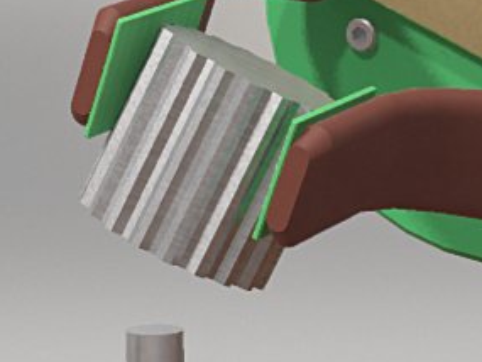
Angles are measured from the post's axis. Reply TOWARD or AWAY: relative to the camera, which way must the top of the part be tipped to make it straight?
AWAY

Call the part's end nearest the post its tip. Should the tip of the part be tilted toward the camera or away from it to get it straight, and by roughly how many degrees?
Toward the camera, 5°

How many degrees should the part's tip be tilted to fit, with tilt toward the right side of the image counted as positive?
26°

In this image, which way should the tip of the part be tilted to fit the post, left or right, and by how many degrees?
Right, 26 degrees

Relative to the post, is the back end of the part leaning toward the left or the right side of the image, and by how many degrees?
Toward the right side, 26 degrees

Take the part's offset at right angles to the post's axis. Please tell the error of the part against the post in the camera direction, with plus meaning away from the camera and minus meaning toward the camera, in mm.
+18.8 mm

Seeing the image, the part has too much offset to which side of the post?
The right

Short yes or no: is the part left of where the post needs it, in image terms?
No
